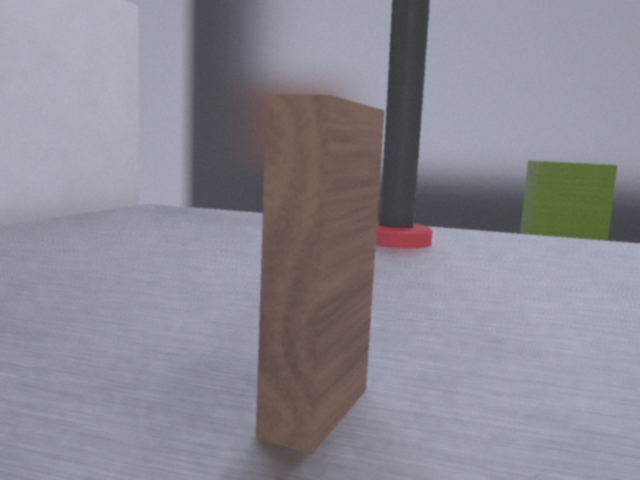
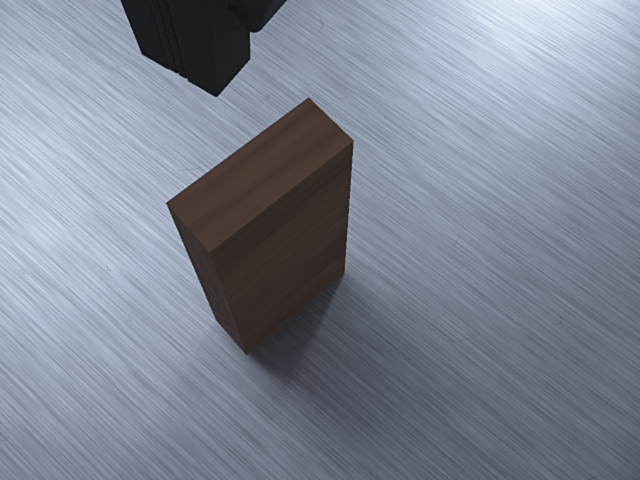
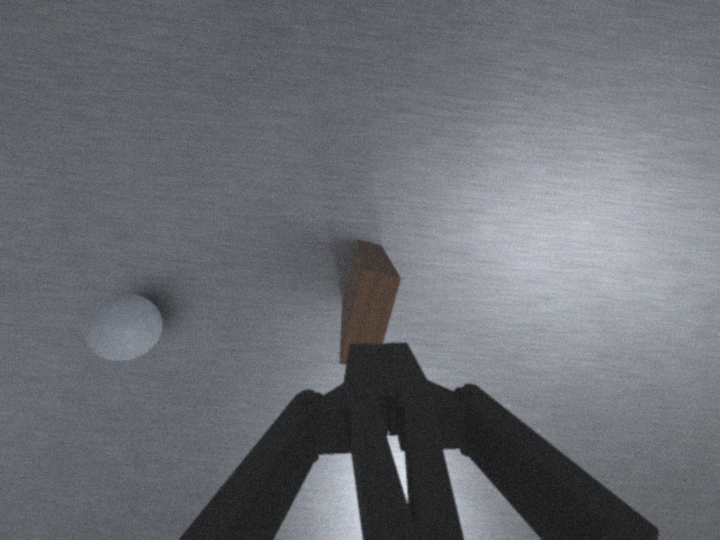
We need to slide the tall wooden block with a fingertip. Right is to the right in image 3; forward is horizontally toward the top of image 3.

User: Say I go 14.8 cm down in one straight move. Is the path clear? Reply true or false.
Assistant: false
